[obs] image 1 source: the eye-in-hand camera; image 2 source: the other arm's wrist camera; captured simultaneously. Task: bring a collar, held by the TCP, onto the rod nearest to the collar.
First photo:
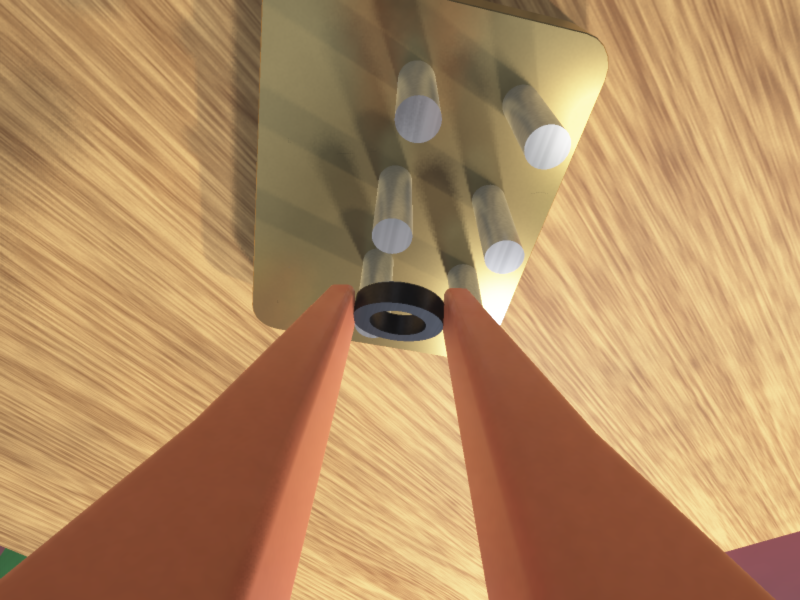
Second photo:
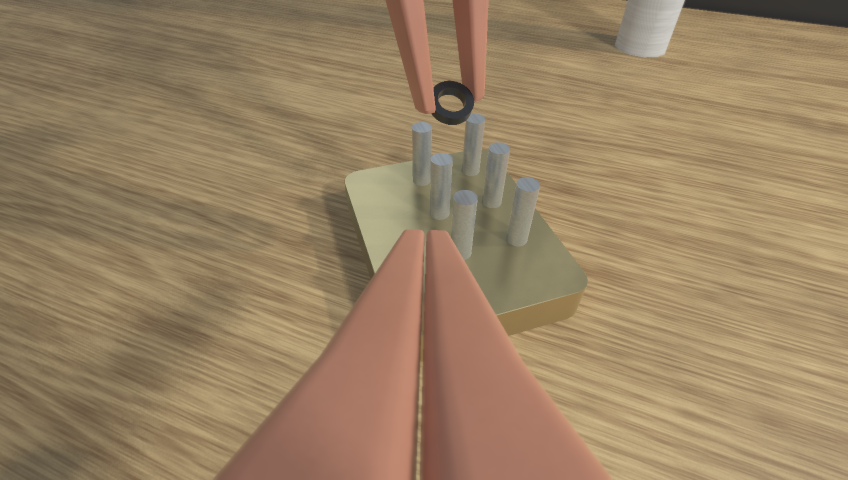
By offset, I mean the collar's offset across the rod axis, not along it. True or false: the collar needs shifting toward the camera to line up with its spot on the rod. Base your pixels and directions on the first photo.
True

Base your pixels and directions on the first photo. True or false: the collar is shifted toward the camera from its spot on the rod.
False

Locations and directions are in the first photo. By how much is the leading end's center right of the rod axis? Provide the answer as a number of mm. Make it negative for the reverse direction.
2.7

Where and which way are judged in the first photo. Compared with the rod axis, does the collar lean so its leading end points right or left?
Right

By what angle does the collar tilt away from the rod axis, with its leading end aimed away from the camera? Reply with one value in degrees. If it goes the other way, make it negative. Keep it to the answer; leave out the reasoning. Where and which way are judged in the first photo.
-26.1

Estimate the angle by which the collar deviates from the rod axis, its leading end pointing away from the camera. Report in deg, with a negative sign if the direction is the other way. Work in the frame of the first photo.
-26.1

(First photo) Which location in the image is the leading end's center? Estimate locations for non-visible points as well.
(400,302)

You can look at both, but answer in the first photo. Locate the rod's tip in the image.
(392,236)

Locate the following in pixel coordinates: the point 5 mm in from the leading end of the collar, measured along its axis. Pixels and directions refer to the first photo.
(397,322)

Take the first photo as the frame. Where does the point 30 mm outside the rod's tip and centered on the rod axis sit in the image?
(387,305)

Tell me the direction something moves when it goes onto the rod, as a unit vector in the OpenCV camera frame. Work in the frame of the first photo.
[0.02, -0.60, 0.80]

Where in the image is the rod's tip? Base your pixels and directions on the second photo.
(441,158)

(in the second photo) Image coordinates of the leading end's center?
(449,106)

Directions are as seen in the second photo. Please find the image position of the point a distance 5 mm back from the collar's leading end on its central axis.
(452,99)

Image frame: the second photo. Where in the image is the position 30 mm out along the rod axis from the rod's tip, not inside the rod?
(443,102)

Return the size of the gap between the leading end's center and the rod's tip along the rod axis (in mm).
27.8 mm

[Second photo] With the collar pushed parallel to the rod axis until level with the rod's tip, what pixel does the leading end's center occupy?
(447,158)

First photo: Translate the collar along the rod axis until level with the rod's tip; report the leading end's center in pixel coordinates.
(402,239)
